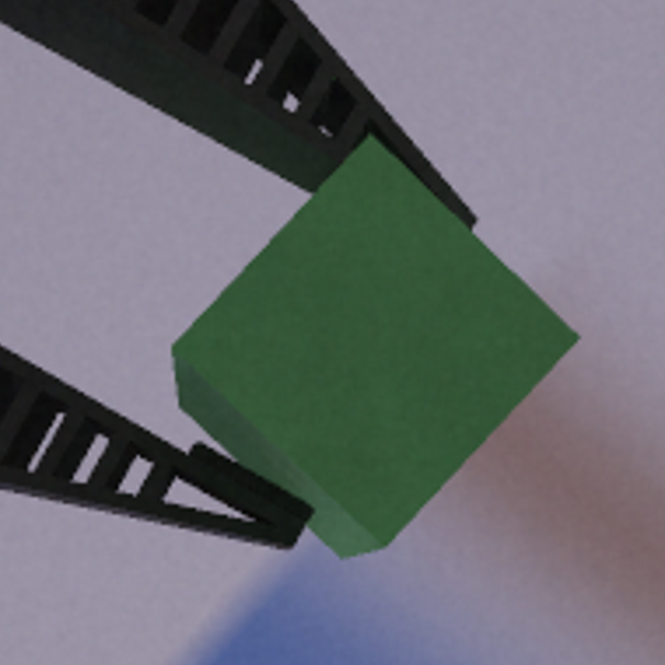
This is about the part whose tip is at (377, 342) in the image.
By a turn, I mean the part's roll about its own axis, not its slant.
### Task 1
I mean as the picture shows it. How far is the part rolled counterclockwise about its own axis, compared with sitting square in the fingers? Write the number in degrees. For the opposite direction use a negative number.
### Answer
-14
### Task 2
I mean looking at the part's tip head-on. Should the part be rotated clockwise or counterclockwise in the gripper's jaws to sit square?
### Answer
Counterclockwise
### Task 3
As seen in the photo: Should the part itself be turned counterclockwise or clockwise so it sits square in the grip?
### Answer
Counterclockwise
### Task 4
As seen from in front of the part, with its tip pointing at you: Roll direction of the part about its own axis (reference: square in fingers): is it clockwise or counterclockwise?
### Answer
Clockwise
